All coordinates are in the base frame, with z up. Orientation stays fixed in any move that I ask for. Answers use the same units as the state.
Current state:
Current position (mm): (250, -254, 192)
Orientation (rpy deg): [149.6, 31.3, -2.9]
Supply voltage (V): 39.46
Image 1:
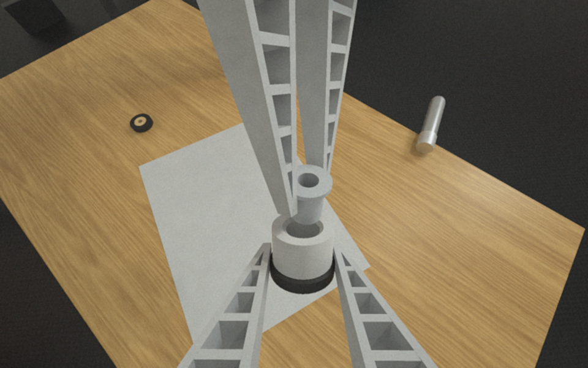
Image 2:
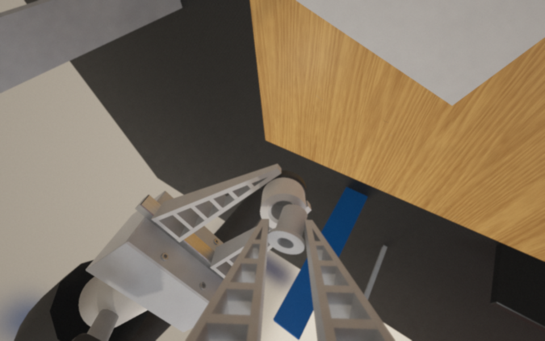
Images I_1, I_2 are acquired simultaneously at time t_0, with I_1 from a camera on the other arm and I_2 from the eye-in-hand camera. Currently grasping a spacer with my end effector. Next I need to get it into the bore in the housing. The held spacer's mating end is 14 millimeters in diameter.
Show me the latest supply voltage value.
39.46 V
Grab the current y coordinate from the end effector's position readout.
-254
